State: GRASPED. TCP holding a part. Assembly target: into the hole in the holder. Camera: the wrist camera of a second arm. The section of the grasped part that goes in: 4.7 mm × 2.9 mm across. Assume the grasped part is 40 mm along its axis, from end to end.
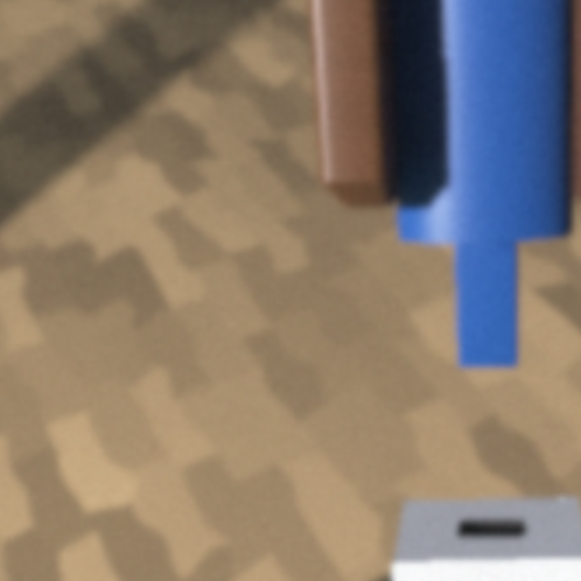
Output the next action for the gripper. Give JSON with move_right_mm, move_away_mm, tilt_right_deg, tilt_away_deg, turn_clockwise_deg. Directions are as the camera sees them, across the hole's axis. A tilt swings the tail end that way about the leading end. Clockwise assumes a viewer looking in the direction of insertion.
{"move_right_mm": 0.0, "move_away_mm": 0.0, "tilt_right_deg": 0, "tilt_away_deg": 0, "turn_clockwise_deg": 0}

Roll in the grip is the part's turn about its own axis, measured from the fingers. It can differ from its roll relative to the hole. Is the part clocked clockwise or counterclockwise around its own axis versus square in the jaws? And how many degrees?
Unclear from this view: probably between 4.0° clockwise and 24.0° counterclockwise. A closer look or another angle would help.
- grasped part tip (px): (488, 363)
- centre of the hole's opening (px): (491, 528)
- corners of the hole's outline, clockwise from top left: (459, 520), (523, 519), (524, 535), (459, 537)
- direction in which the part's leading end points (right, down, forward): [0.03, 0.95, 0.31]
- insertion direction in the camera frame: [0.03, 0.95, 0.31]
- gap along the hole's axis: 13.9 mm
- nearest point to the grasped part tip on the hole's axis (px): (488, 363)
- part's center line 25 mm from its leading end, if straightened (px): (481, 21)
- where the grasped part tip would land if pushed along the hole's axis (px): (491, 528)
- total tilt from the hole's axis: 0.0°
